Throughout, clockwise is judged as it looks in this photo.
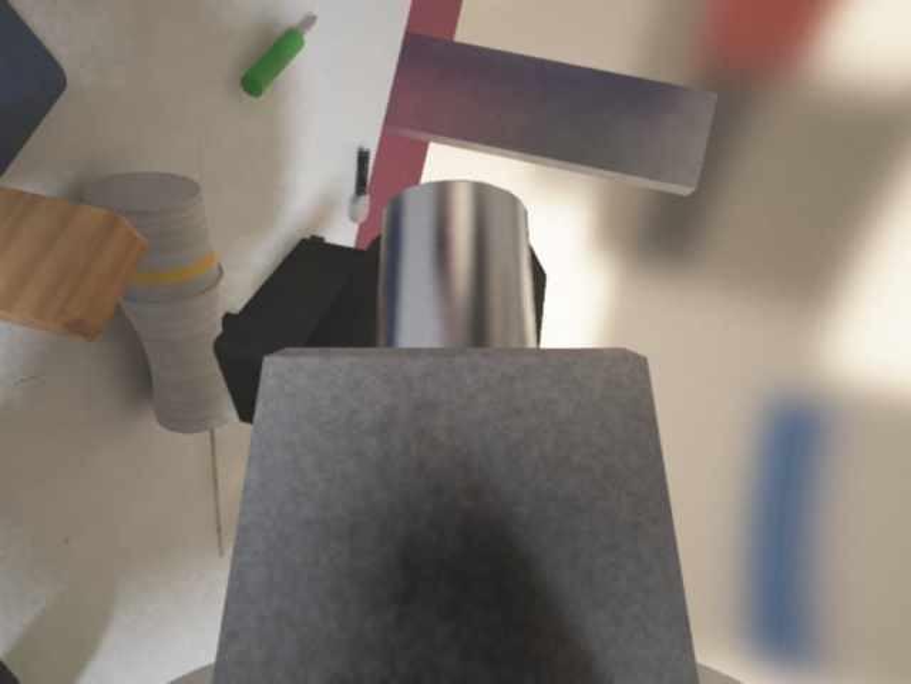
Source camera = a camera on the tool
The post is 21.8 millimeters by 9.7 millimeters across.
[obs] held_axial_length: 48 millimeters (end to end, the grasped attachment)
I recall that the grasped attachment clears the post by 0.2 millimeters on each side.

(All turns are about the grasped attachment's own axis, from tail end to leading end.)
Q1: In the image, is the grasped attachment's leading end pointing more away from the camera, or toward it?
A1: Away
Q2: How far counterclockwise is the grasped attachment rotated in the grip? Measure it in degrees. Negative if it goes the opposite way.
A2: -25
